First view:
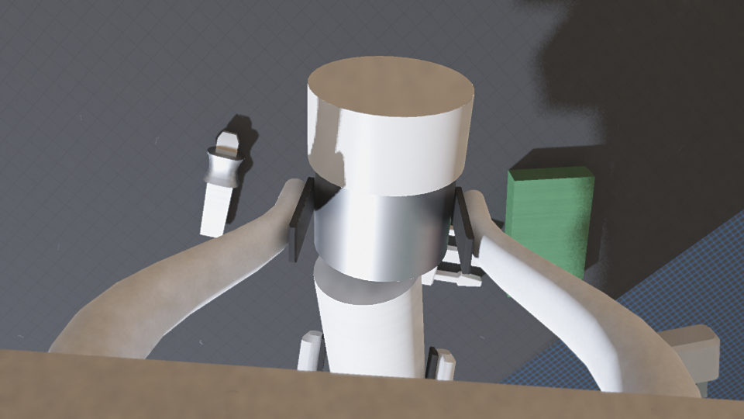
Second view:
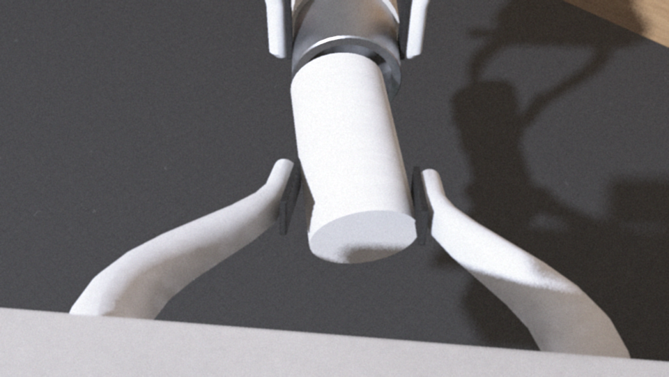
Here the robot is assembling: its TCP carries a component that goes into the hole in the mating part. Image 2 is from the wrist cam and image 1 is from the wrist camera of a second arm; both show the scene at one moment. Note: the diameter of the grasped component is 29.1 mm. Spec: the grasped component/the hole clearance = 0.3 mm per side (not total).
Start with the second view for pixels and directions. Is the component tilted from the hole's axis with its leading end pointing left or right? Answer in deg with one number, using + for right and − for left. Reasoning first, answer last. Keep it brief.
Leading end at [337, 87]
50 mm back along its center line: [362, 227]
If it were straight, that would be at [341, 218]
The difference has a component of 20.9 px right
At about 3.81 px/mm, that's 20.9 / 3.81 = 5.5 mm
Its rear end leans asin(5.5 / 50) = 6° that way, so its leading end points left
Final answer: -6
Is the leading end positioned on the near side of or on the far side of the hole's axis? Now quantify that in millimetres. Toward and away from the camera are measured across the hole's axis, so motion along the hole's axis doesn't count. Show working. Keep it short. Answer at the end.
The second view: leading end at [337, 87], hole at [346, 81]
The first view: leading end at [367, 266], hole at [380, 241]
Let g be the gap along the axis, d the offset away from the second view's camera, and s the offset to the right in the second view
s ≈ -3.0 mm
In the second view it looks 1.5 mm out along the axis: 0.66 g + 0.75 d + 0.01 s = 1.5
In the first view it looks 7.0 mm out along the axis: 0.82 g - 0.57 d + 0.03 s = 7.0
Solving: g = 6.2 mm, d = -3.5 mm
Final answer: 3.5 mm to the near side
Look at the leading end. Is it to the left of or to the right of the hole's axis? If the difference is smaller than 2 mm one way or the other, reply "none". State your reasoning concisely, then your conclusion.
Leading end at [337, 87], hole at [346, 81]
Gap along the axis ≈ 6.2 mm
Pushed straight in, it lands at [336, 74]
Its miss has a component of 9.5 px left
Scale that way ≈ 3.11 px/mm
Offset = 9.5 / 3.11 = 3.1 mm
Final answer: left
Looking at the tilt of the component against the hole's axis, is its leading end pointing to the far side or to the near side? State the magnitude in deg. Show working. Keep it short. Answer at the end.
Leading end at [337, 87]
50 mm back along its center line: [362, 227]
If it were straight, that would be at [341, 218]
The difference has a component of 10.6 px to the far side
At about 2.17 px/mm, that's 10.6 / 2.17 = 4.9 mm
Its rear end leans asin(4.9 / 50) = 6° that way, so its leading end points to the near side
Final answer: 6° to the near side
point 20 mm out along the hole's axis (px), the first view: [377, 299]
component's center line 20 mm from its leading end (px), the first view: [372, 318]
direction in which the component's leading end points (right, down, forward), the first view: [-0.07, -0.80, -0.60]
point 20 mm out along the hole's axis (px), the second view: [348, 126]
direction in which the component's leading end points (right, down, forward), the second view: [-0.13, -0.84, 0.53]
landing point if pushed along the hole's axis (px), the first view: [368, 247]
